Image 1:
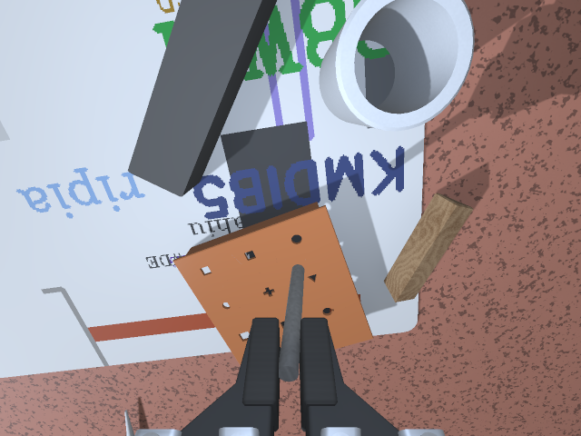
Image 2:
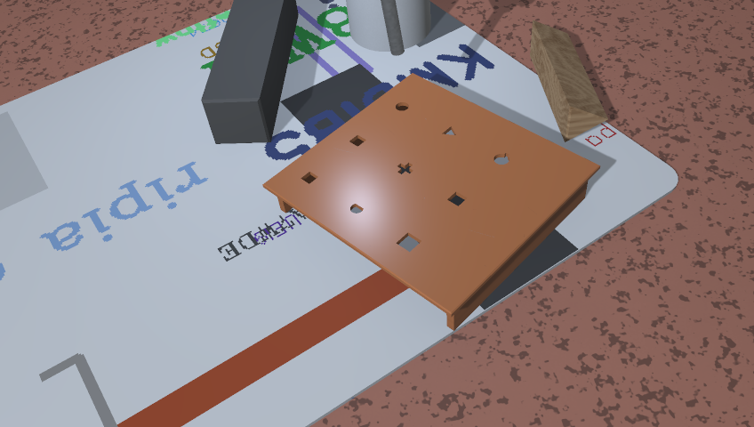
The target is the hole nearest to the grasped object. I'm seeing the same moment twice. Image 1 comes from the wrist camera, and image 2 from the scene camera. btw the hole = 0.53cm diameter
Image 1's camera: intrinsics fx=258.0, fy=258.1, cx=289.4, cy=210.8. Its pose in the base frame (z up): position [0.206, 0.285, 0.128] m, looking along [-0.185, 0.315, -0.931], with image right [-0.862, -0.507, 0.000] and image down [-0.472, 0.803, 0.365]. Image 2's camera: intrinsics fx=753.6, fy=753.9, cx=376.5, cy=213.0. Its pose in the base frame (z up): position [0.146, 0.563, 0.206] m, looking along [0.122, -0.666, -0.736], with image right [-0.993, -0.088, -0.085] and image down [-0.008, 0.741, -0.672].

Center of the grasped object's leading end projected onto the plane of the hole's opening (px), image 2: [401, 106]
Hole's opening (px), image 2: [402, 106]
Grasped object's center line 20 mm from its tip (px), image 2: [388, 4]
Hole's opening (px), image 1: [296, 239]
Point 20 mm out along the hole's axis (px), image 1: [297, 261]
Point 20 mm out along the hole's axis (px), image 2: [398, 64]
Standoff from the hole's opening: 26.0 mm
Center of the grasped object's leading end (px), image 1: [298, 269]
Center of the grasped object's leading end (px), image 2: [397, 51]
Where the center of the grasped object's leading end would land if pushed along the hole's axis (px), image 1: [296, 239]
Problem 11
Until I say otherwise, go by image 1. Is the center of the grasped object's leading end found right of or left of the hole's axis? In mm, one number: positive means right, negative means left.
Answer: -0.1
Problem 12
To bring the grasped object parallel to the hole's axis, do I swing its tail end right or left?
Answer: Right
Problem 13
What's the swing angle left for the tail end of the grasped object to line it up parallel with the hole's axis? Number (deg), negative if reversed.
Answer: -5
